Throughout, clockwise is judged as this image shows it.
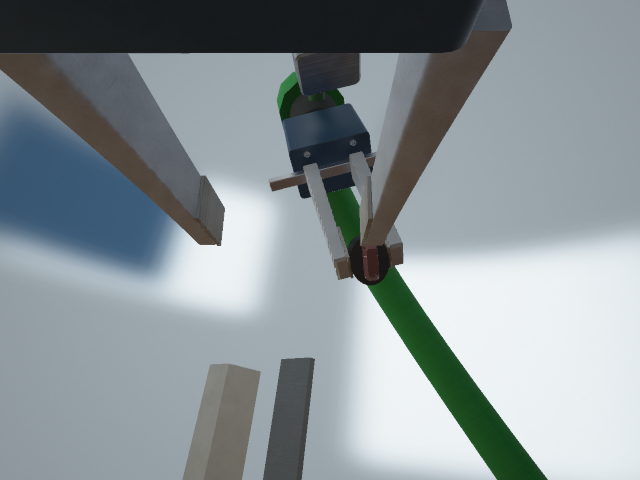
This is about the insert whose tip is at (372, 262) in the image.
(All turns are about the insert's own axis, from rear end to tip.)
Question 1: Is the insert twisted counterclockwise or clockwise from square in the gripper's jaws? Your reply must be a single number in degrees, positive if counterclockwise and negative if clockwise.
-9.4
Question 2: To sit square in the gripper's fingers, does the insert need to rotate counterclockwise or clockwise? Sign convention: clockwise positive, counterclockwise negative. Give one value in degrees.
-9.4
